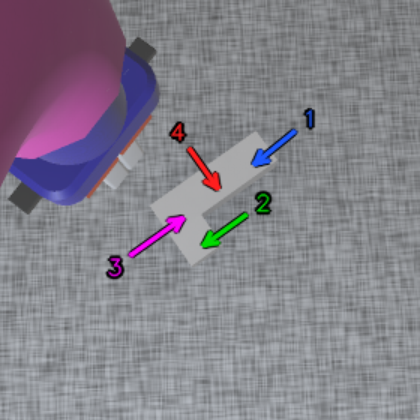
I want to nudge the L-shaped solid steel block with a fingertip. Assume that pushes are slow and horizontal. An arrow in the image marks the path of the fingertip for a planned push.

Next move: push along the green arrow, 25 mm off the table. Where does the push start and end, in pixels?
From [245, 215] to [204, 244]

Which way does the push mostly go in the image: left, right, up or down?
left

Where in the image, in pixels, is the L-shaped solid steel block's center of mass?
[210, 197]

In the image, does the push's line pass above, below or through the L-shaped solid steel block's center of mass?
Below it

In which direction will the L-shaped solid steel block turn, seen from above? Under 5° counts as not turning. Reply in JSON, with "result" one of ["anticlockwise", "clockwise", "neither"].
{"result": "clockwise"}
